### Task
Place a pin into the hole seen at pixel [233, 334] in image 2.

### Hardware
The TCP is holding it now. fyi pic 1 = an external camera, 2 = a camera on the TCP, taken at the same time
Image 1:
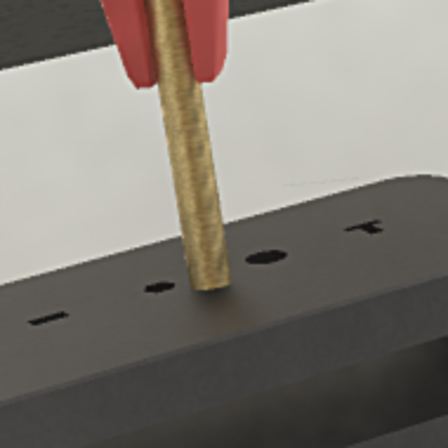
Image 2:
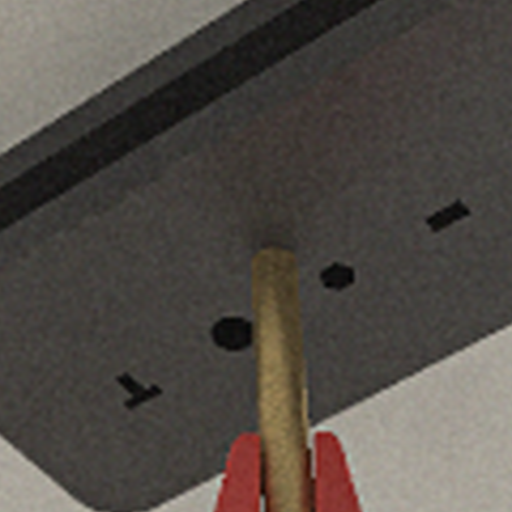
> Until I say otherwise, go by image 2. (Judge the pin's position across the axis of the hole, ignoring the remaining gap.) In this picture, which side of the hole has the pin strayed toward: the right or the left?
It has strayed toward the right.

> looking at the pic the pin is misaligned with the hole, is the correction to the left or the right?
to the left

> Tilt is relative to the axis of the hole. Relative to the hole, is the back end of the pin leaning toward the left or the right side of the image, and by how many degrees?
Toward the right side, 2 degrees

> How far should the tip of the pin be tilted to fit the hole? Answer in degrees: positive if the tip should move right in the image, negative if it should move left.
+2°

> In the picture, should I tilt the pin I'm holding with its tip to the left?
No

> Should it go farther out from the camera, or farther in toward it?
Farther out from the camera, 10 mm.

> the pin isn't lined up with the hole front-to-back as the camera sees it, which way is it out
forward, toward the camera

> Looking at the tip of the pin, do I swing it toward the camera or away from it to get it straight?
Away

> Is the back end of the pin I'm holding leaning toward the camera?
No.
